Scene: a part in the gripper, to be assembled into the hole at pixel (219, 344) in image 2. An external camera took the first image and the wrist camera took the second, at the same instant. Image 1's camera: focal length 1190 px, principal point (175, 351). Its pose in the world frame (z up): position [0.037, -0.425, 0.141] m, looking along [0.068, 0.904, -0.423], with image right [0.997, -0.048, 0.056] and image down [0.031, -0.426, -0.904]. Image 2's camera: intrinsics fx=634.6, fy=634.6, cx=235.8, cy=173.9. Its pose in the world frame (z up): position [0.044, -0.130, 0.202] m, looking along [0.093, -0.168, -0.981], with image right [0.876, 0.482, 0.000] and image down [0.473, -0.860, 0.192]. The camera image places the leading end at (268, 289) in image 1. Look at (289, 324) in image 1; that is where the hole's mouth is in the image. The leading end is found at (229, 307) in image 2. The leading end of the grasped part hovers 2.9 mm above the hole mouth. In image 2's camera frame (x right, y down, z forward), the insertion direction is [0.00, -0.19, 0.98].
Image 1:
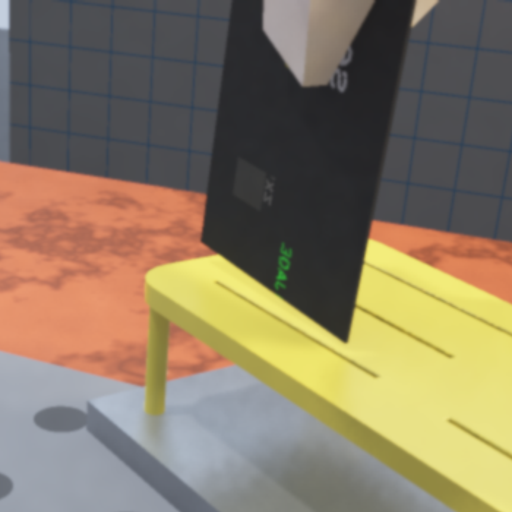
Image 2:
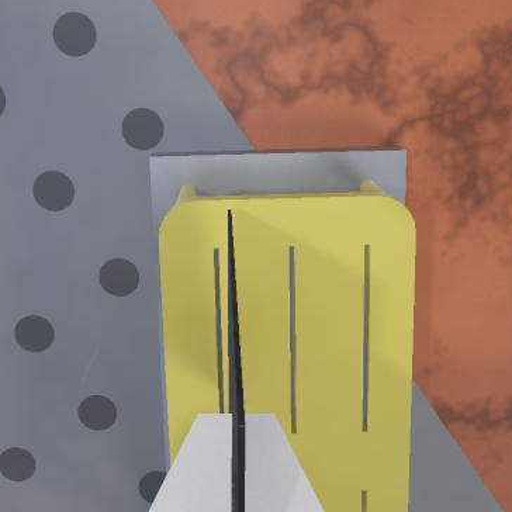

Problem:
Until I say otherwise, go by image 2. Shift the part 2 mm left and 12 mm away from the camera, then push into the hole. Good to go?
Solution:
Not yet. Swing the part's back end 3 degrees towards the camera, pivoting on its leading end. Then make that move, and push it straight in.
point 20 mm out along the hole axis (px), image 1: (299, 233)
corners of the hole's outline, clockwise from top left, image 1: (215, 282), (220, 281), (376, 374), (371, 375)
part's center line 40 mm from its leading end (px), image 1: (297, 108)
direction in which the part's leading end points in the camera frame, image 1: [-0.11, 0.88, 0.45]
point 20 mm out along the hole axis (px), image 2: (217, 383)
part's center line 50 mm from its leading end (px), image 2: (234, 428)
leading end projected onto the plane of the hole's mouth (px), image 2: (229, 302)
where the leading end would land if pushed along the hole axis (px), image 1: (267, 301)
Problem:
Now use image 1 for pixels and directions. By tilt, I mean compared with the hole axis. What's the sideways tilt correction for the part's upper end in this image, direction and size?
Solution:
Left, 3°
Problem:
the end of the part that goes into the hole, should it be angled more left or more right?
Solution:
right
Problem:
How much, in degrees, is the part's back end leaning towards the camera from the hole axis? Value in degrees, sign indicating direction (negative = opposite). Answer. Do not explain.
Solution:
2
